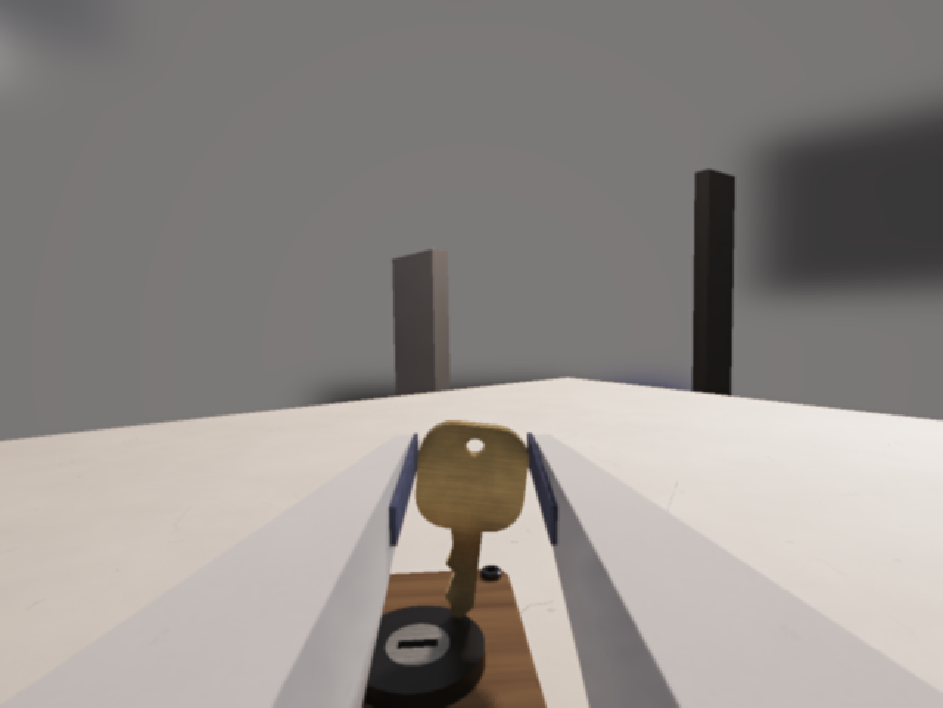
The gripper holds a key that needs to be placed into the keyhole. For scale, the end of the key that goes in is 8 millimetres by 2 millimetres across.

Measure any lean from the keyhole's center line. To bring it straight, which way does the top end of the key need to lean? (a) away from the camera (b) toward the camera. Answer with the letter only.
a
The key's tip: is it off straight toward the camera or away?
Away, by 5.8°.
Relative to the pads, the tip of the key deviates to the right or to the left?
left
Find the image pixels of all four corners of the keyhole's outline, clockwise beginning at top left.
[397, 640], [437, 638], [437, 646], [396, 649]
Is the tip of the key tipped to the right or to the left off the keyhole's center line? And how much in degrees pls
left, 6.7 degrees
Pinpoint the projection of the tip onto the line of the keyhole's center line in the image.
[417, 641]
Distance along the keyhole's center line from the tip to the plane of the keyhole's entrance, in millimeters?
0 mm
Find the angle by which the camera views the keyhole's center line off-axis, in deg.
56.4 degrees
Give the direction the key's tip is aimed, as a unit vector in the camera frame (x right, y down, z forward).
[-0.11, 0.98, 0.16]
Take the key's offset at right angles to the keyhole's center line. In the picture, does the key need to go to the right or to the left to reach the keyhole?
It needs to go to the left.
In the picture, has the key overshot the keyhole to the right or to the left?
It has overshot to the right.
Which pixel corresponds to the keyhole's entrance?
[417, 643]
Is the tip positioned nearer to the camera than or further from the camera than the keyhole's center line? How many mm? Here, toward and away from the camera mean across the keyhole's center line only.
further, 9 mm
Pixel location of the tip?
[455, 614]
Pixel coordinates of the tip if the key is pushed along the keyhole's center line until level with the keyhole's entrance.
[455, 616]
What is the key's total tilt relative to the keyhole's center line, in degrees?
8.9 degrees
